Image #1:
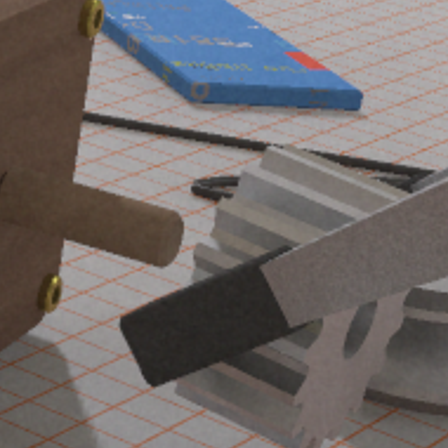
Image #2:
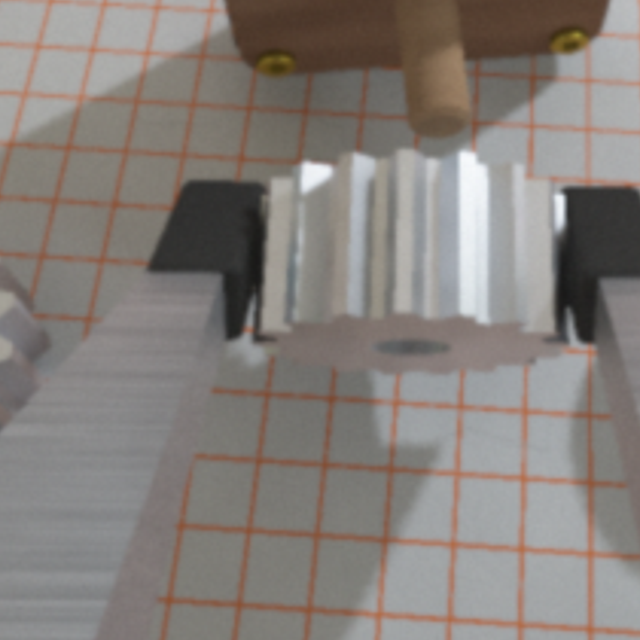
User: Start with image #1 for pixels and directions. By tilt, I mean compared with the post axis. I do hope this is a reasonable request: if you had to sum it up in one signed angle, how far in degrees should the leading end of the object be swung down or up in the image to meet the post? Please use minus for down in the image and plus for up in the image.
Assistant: -7.9°

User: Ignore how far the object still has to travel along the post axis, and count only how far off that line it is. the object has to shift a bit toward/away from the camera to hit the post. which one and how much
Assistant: away, 4 mm

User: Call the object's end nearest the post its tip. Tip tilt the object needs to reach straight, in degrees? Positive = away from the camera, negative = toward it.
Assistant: -3.7°

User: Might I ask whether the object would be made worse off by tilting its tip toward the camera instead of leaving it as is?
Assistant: No

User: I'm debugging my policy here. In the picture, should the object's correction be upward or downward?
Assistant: Upward
